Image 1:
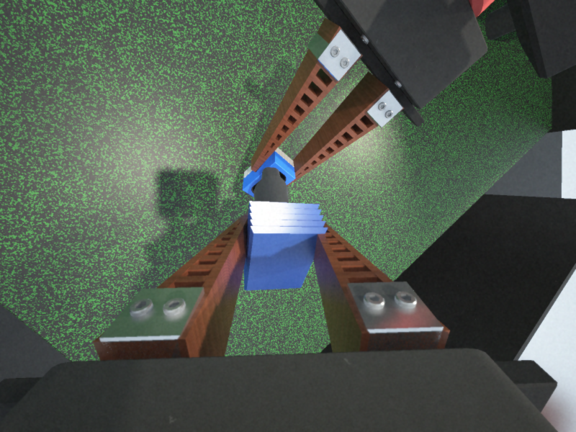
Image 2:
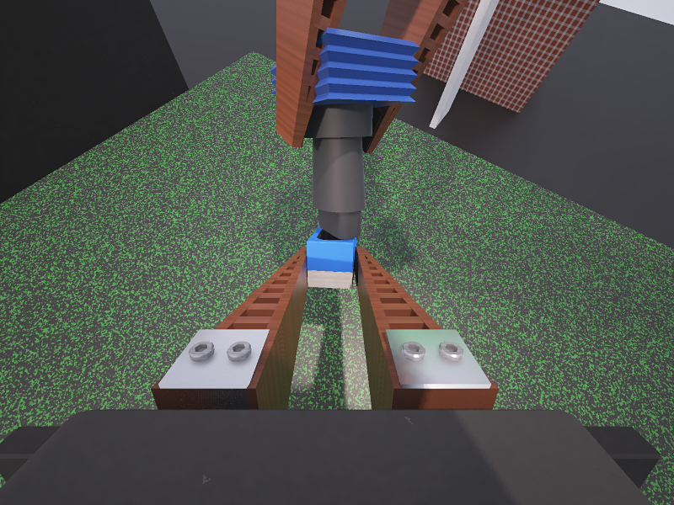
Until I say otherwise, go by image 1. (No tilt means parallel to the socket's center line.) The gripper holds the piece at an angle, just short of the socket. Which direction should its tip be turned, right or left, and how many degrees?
Right, 5 degrees
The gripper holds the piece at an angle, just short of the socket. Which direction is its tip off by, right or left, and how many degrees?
Left, 5 degrees
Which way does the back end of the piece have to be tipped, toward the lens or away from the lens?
Away from the lens
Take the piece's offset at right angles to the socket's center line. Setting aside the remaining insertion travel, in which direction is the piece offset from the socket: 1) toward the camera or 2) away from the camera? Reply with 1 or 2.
1
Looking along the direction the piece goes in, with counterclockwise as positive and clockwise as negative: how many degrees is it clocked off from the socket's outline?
36°
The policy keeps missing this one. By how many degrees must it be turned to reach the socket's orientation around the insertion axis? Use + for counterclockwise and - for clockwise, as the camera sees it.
-36°
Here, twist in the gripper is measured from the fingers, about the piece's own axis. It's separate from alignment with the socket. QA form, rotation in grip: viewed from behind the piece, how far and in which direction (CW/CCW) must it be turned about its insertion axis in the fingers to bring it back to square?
11° CCW
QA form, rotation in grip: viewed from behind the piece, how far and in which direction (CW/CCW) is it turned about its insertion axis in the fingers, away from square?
11° CW
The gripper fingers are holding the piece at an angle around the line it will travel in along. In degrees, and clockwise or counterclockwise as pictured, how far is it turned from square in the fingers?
11 degrees, clockwise
